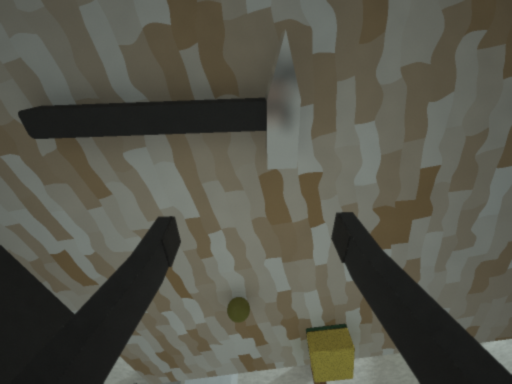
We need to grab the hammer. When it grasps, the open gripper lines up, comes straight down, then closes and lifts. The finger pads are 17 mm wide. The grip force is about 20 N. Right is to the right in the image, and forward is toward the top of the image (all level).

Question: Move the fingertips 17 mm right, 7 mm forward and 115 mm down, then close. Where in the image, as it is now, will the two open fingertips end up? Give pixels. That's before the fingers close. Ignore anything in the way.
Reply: (230, 142) and (315, 140)

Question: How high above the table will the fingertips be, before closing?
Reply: 15 mm

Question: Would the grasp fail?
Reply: No.
